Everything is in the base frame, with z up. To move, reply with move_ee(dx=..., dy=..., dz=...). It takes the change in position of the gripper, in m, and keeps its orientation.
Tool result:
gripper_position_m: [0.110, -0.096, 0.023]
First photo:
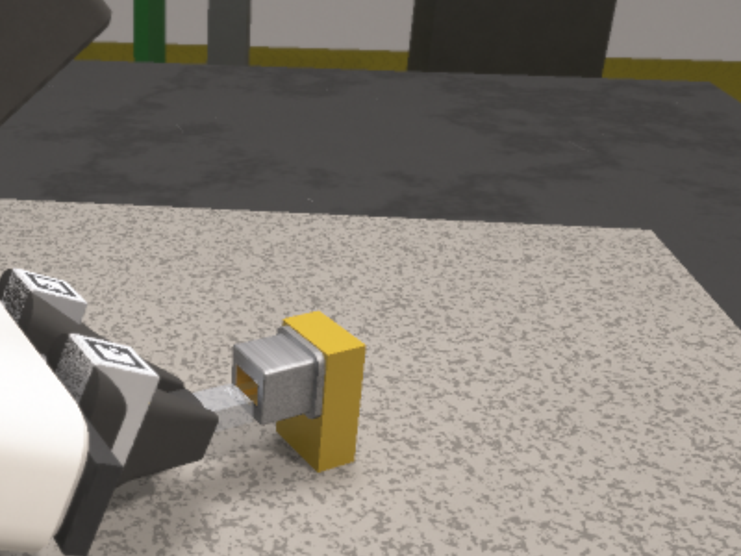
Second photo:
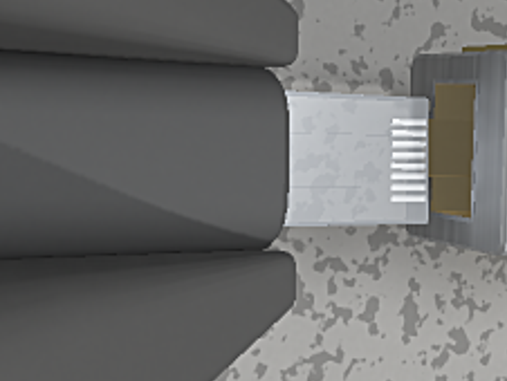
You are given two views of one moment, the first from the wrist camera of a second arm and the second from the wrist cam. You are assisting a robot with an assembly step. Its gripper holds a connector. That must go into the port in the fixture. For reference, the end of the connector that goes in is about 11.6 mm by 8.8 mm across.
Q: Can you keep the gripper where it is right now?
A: move_ee(dx=0.000, dy=0.000, dz=0.000)
